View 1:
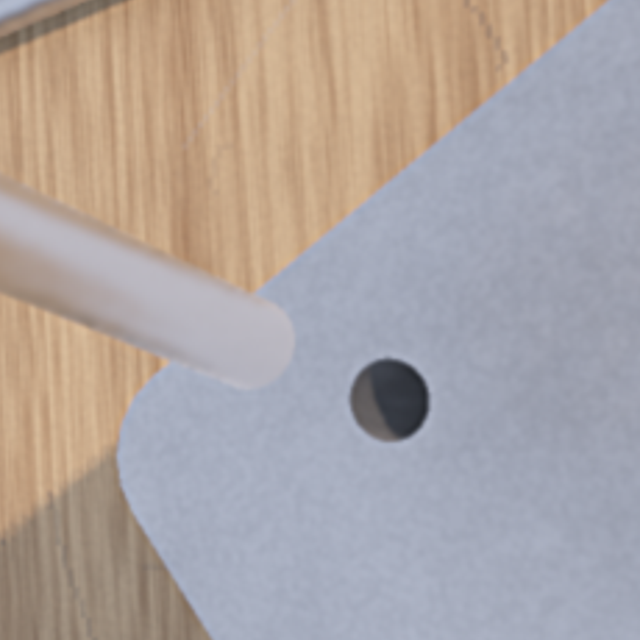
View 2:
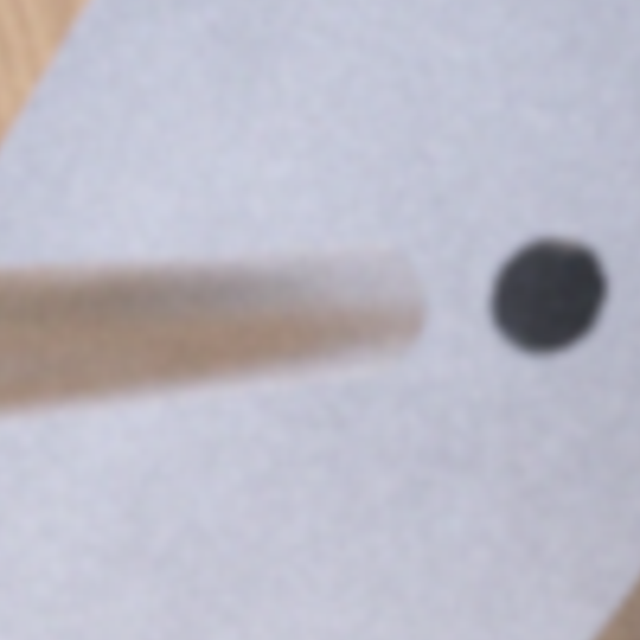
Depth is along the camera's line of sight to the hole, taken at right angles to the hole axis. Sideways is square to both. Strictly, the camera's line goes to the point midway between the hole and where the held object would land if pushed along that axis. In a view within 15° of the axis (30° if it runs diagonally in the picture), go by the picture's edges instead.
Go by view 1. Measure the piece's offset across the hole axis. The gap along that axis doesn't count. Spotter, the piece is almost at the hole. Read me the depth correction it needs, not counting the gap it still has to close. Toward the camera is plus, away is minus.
-1.5 mm

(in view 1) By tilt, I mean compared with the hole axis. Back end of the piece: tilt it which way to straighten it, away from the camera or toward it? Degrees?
Away from the camera, 4.2°

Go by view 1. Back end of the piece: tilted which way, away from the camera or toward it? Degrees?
Toward the camera, 4.2°

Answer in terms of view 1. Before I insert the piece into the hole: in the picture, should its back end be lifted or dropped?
Dropped

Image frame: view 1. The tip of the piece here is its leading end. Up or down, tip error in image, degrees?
Down 10.7°

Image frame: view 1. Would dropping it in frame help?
Yes

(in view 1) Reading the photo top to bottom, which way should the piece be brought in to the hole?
Toward the bottom
